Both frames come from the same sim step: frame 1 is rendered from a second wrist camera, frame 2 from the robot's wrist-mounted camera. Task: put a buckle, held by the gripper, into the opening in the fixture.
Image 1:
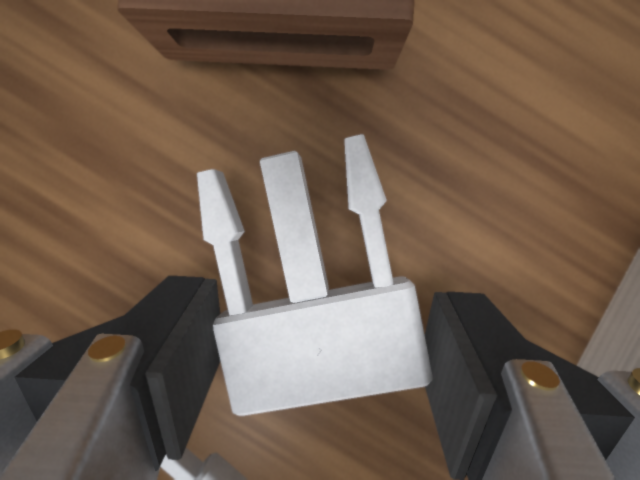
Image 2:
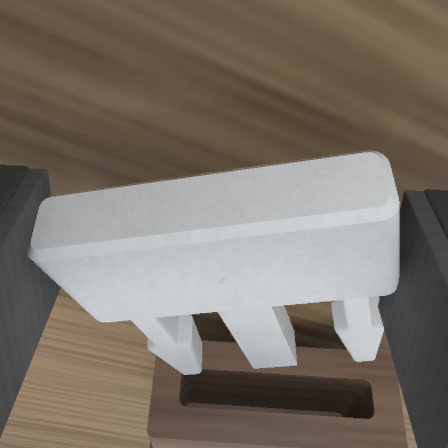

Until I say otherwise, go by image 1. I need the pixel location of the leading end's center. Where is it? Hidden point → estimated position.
[280, 156]
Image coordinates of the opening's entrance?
[272, 42]
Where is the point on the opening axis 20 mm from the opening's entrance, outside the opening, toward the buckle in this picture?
[267, 146]
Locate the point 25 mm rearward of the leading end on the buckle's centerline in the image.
[306, 275]
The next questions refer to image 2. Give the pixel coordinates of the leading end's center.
[274, 350]
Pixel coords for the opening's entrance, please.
[276, 392]
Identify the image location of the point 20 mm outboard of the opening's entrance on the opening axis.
[287, 363]
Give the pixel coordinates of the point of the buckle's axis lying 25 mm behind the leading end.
[246, 293]
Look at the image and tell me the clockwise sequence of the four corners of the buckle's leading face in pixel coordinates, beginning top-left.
[182, 341], [370, 324], [376, 360], [181, 375]
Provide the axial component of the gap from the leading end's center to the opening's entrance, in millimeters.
21.5
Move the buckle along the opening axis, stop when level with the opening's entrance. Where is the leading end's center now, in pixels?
[264, 383]
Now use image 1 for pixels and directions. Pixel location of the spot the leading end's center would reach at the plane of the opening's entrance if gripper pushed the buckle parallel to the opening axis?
[285, 47]
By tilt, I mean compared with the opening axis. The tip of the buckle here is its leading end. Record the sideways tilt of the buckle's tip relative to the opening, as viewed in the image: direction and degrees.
Left, 15°
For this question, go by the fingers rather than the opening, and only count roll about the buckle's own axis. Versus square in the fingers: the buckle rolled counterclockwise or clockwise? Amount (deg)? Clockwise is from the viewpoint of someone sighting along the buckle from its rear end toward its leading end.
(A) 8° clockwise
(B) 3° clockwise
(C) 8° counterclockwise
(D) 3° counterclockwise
D
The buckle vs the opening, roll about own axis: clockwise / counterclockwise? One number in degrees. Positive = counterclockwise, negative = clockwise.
3
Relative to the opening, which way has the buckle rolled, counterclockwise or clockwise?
Counterclockwise
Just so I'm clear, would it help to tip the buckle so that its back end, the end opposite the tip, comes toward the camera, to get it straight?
No
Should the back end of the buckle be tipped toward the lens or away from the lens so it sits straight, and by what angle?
Away from the lens, 2°
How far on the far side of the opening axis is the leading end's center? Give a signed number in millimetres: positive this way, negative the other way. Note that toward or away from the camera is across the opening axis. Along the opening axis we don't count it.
1.2
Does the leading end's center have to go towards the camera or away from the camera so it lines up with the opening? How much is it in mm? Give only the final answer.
1.2 mm towards
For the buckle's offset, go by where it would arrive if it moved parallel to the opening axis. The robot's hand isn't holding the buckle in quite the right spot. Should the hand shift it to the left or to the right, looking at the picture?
It should shift it to the left.
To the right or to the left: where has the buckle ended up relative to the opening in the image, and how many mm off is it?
To the right, 2.7 mm
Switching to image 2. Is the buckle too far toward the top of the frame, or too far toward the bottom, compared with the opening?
Too far toward the top
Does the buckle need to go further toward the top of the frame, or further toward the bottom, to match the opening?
Further toward the bottom
